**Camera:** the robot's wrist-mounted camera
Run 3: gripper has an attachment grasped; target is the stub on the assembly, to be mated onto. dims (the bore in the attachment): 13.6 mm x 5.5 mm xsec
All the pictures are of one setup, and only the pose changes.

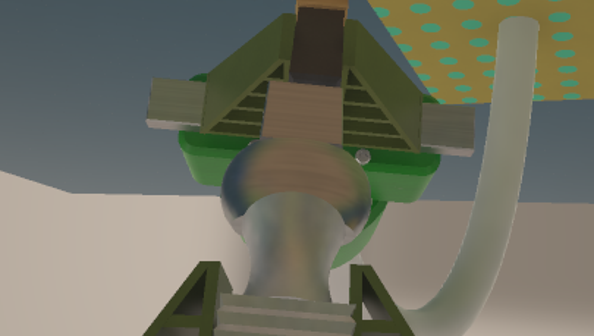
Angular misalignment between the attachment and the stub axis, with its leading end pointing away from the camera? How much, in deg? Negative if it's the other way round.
-1
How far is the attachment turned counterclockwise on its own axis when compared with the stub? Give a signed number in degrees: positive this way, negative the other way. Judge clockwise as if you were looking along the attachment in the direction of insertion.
-1
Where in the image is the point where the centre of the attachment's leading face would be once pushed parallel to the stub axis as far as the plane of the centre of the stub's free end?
(307, 73)
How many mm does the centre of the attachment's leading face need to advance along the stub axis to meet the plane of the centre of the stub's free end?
11 mm

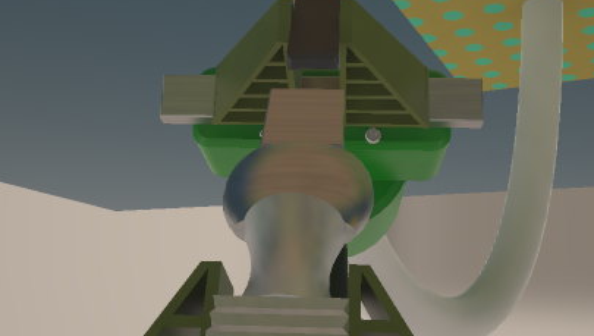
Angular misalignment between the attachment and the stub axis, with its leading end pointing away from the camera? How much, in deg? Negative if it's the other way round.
0
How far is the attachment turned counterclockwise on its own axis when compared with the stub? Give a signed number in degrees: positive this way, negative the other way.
0
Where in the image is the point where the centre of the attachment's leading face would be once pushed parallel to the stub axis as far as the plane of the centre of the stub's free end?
(312, 63)
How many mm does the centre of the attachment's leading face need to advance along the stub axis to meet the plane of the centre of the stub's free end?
18 mm

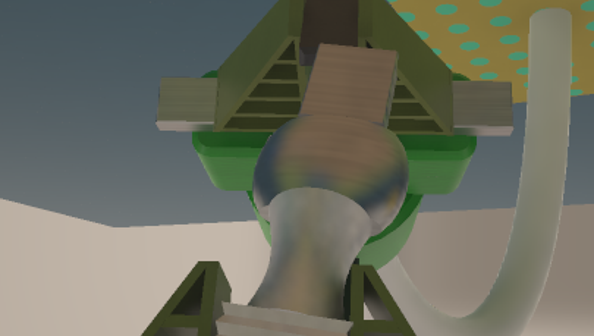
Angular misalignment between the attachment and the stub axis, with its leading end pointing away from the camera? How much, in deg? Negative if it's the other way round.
-14
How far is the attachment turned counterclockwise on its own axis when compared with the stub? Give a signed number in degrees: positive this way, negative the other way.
0
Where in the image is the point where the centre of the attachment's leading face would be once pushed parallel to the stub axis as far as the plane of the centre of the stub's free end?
(358, 57)
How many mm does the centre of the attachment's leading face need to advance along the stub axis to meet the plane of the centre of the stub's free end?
2 mm

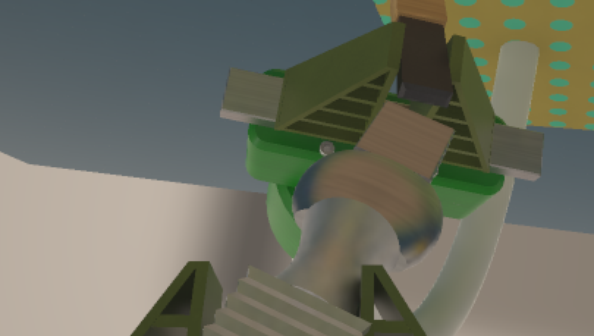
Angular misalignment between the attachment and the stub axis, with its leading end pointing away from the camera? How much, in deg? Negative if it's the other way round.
7
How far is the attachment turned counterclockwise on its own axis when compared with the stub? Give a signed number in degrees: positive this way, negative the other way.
-2
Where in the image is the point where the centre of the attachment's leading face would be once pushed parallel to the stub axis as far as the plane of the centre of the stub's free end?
(412, 95)
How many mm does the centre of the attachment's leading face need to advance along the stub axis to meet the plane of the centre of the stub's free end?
14 mm
